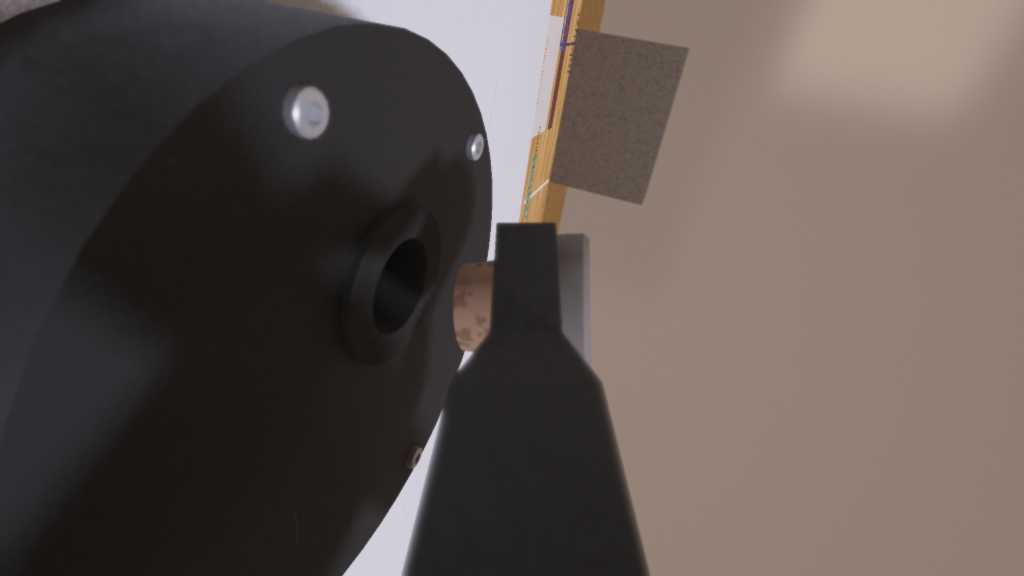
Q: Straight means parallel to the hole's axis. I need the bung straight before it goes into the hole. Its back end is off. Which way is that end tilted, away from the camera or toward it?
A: Away from the camera.
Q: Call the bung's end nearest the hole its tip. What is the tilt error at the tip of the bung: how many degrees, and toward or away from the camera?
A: 1.7° toward the camera
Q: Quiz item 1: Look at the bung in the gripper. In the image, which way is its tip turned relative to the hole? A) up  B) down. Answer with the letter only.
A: B
